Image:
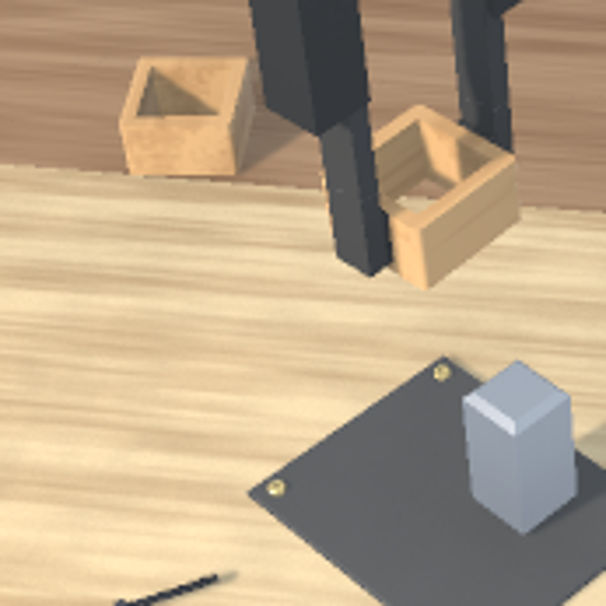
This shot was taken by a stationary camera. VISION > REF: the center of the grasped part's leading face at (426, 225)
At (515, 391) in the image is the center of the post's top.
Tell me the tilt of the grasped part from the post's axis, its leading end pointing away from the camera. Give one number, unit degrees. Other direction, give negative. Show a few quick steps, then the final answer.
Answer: Leading end at (426, 225)
10 mm back along its center line: (422, 193)
If it were straight, that would be at (422, 193)
The difference has a component of 0.3 px nearer to the camera
At about 2.79 px/mm, that's 0.3 / 2.79 = 0.1 mm
Its back end leans asin(0.1 / 10) = 1° that way, so its leading end points further from the camera
Answer: 1
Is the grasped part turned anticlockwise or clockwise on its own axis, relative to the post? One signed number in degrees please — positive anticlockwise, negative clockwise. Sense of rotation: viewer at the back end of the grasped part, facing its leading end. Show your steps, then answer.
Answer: Across its leading end, its midline runs from (376, 262) to (474, 190)
Matched to the post, that would run from (374, 261) to (477, 191)
So it's rolled about 3° anticlockwise
Answer: 3
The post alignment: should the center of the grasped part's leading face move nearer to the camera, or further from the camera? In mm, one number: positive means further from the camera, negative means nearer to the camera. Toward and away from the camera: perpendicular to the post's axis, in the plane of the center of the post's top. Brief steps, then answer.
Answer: Leading end at (426, 225), post at (515, 391)
Gap along the axis ≈ 35.2 mm
Pushed straight on, it lands at (438, 335)
Its miss has a component of 63.8 px further from the camera
Scale that way ≈ 2.92 px/mm
Offset = 63.8 / 2.92 = 21.8 mm
Answer: -21.8
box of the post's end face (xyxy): [473, 361, 558, 421]
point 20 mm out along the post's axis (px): (510, 329)
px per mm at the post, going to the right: 4.2
